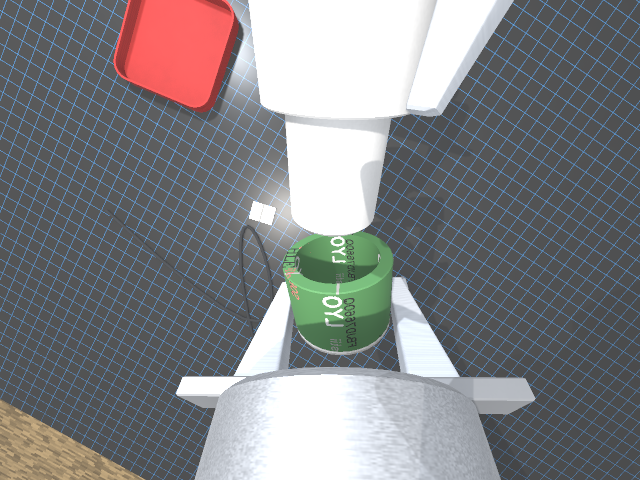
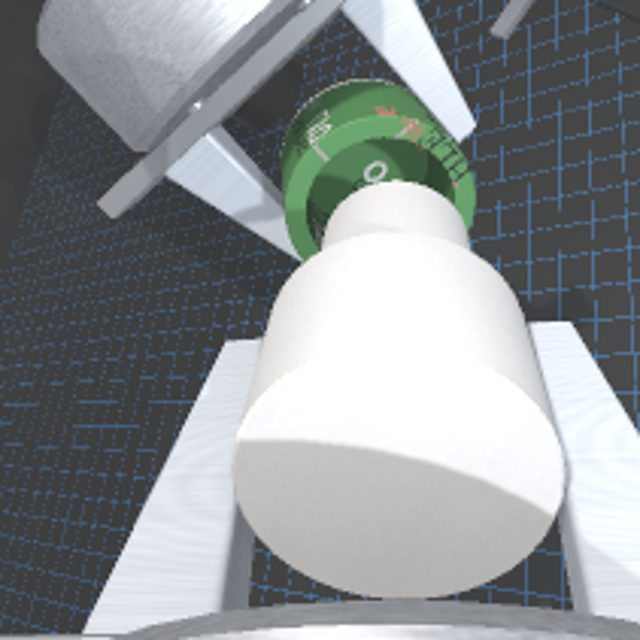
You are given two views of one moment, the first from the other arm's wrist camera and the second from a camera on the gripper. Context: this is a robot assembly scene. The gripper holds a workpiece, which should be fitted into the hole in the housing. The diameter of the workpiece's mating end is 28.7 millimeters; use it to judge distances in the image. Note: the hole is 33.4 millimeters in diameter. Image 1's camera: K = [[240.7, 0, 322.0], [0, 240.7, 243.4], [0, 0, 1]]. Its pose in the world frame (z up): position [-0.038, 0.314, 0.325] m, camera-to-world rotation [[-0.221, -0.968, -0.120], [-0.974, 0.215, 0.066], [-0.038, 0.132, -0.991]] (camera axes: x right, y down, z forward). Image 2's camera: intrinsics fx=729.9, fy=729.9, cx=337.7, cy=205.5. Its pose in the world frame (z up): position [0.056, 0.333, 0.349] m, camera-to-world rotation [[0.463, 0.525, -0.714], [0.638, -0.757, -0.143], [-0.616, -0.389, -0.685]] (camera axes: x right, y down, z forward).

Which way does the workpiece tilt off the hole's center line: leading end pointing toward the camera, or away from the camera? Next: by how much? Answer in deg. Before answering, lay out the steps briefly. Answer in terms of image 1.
If it were straight, the workpiece would be seen about 65° from end-on
It's seen about 59° from end-on
Its back end leans 65 - 59 = 6° toward the camera, so its leading end points away from the camera
So: Away, 6 deg
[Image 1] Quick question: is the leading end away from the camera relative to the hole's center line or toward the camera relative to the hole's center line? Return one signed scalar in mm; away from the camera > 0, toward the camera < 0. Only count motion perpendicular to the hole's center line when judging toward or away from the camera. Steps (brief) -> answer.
Image 1: leading end at (332,216), hole at (336,255)
Image 2: leading end at (395,243), hole at (381,209)
Let g be the gap along the axis, d the offset away from image 1's camera, and s the offset to the right in image 1
s ≈ -0.2 mm
In image 1 it looks 14.0 mm out along the axis: 0.83 g + 0.56 d = 14.0
In image 2 it looks 7.4 mm out along the axis: 0.43 g + 0.81 d + 0.4 s = 7.4
Solving: g = 16.6 mm, d = 0.4 mm
So: 0.4
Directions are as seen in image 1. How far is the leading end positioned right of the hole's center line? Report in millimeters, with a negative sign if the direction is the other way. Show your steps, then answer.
Leading end at (332,216), hole at (336,255)
Gap along the axis ≈ 16.8 mm
Pushed straight in, it lands at (335,255)
Its miss has a component of 0.6 px left
Scale that way ≈ 2.56 px/mm
Offset = 0.6 / 2.56 = 0.2 mm
So: -0.2
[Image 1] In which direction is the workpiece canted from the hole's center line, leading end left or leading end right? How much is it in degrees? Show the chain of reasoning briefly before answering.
Leading end at (332,216)
50 mm back along its center line: (342,27)
If it were straight, that would be at (315,32)
The difference has a component of 26.2 px right
At about 4.22 px/mm, that's 26.2 / 4.22 = 6.2 mm
Its back end leans asin(6.2 / 50) = 7° that way, so its leading end points left
So: Left, 7 deg
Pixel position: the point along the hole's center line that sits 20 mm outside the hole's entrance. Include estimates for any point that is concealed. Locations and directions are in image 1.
(332,207)
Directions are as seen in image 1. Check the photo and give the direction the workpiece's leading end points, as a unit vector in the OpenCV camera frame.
[-0.02, 0.79, 0.62]
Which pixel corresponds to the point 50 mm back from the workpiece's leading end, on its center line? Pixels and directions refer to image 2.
(395,410)
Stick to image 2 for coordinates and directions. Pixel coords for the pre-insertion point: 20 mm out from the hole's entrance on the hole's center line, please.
(396,250)
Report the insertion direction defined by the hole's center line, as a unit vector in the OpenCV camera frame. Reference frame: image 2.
[-0.10, -0.40, 0.91]
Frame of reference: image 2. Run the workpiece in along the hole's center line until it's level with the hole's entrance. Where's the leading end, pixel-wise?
(382,209)
